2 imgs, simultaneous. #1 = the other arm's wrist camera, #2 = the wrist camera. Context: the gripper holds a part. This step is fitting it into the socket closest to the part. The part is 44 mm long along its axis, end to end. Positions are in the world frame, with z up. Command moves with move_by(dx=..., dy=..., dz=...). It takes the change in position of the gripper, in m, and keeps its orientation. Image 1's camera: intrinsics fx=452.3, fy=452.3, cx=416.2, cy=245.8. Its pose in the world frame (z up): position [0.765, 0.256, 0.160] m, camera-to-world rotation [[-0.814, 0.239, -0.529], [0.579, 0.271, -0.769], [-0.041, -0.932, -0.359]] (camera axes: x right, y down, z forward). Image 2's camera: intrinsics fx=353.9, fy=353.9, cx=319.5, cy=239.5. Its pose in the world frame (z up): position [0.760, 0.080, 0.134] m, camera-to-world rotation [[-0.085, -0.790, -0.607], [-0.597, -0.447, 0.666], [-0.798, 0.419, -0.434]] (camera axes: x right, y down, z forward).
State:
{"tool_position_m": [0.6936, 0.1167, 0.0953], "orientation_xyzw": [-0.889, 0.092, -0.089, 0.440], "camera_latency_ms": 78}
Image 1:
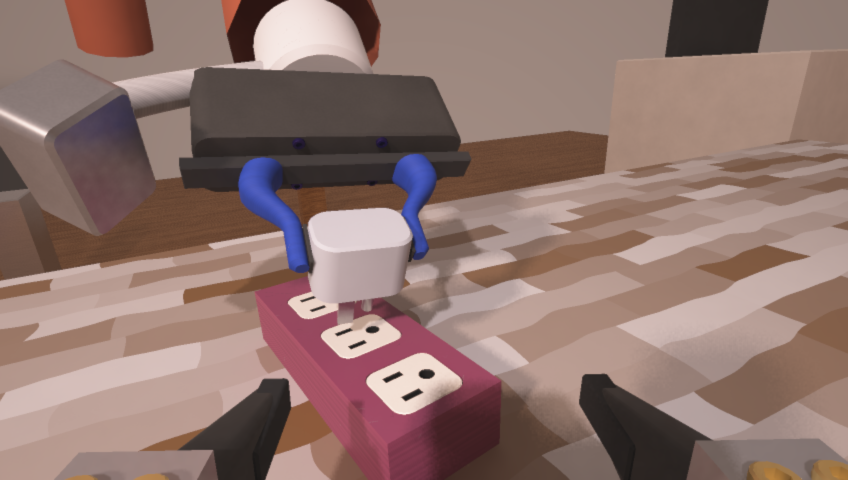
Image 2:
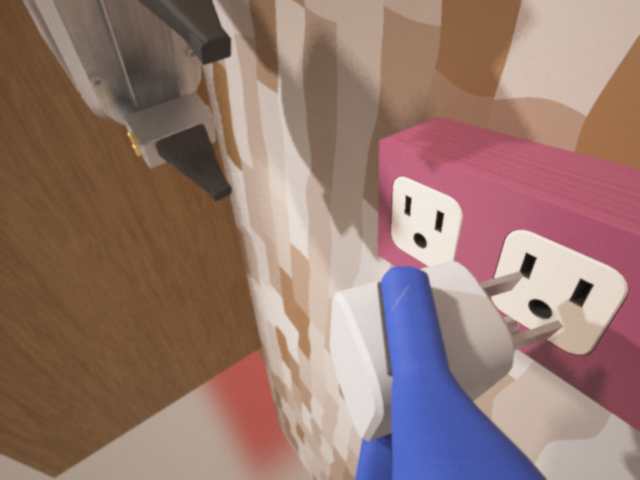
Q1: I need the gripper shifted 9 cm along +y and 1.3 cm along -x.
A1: move_by(dx=-0.0130, dy=0.0900, dz=0.0000)
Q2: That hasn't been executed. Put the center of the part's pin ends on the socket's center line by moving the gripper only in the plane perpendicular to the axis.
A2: move_by(dx=-0.0021, dy=0.0006, dz=0.0000)
